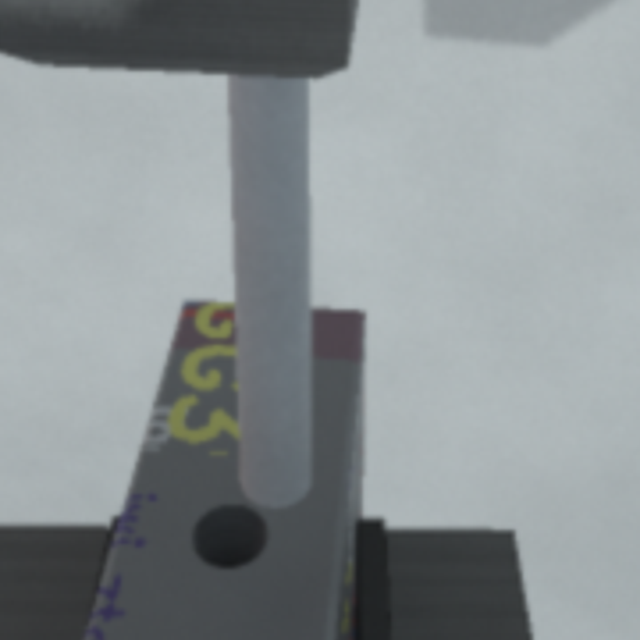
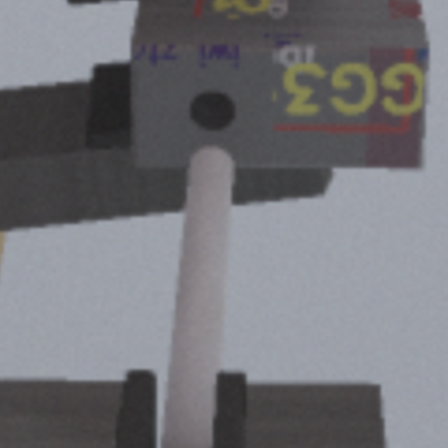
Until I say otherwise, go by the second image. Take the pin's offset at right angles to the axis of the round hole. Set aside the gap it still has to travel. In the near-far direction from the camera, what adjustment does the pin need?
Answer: Move it nearer the camera.
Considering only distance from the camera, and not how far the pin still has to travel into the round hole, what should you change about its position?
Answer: Move it closer to the camera
